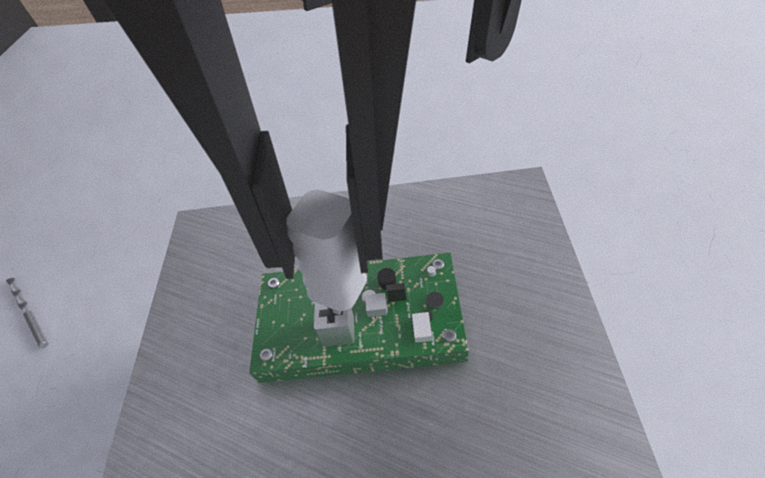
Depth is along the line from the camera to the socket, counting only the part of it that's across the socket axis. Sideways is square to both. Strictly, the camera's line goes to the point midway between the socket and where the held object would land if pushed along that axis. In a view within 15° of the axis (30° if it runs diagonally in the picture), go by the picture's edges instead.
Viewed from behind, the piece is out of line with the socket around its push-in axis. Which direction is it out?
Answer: Clockwise
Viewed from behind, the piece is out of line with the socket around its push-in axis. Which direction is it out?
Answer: Clockwise
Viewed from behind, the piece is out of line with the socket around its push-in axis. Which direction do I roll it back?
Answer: Counterclockwise
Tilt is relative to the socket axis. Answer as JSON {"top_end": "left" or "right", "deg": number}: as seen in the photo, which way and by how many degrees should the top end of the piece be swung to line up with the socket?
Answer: {"top_end": "left", "deg": 4}
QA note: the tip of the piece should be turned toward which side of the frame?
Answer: Right
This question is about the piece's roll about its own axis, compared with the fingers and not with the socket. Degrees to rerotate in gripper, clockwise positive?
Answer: -27°
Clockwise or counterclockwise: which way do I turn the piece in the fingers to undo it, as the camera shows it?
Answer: counterclockwise
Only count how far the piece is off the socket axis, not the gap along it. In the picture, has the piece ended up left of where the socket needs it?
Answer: No
